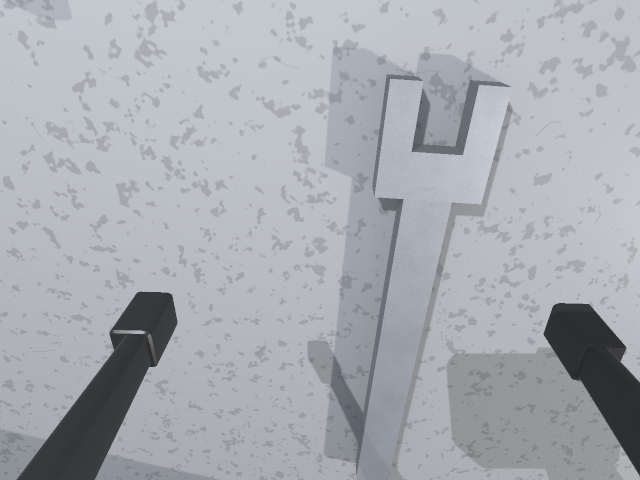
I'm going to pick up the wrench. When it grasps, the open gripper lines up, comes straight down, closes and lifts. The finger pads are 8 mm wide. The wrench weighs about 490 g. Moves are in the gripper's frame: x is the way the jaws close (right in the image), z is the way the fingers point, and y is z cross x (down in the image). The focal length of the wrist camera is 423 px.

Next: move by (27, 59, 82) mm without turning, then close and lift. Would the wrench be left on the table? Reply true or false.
false

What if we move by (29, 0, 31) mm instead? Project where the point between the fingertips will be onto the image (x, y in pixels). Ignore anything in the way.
(447, 255)

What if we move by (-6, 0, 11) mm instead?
(337, 288)

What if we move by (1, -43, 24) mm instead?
(368, 120)
